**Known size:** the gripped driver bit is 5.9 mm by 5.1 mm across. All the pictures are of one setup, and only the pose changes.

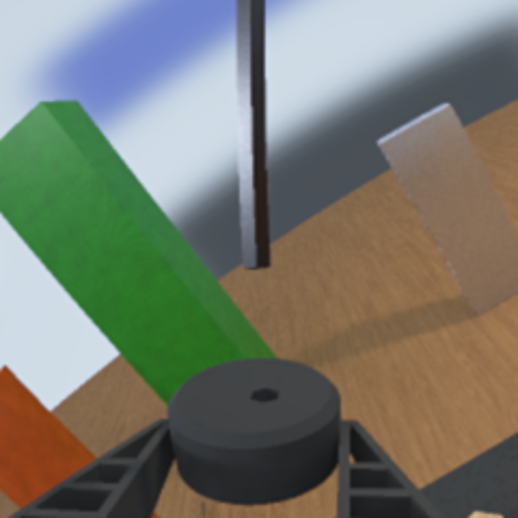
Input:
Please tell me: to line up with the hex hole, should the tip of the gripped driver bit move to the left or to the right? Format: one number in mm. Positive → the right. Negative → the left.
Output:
0.1

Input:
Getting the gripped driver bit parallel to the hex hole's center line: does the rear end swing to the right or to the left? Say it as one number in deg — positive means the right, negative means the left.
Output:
0

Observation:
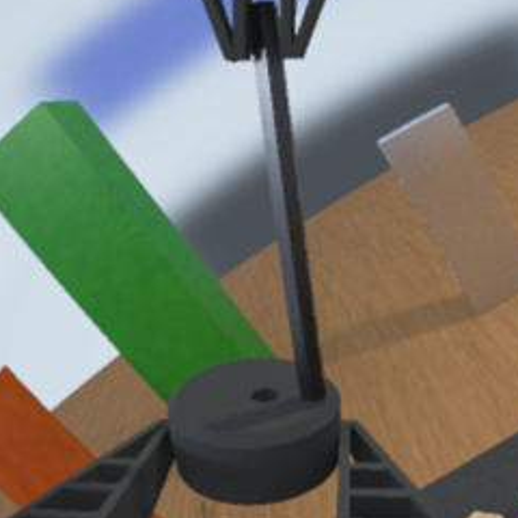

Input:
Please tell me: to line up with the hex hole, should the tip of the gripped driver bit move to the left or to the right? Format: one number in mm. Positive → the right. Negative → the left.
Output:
-10.2

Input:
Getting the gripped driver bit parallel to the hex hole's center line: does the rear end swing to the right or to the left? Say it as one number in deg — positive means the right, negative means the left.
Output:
6

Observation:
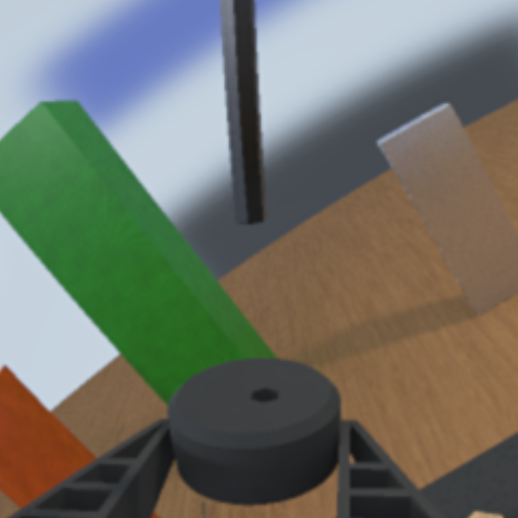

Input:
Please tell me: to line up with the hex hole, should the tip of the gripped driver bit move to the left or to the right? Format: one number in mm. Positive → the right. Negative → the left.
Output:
0.8

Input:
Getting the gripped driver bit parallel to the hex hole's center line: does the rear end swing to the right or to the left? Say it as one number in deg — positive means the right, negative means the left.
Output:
2
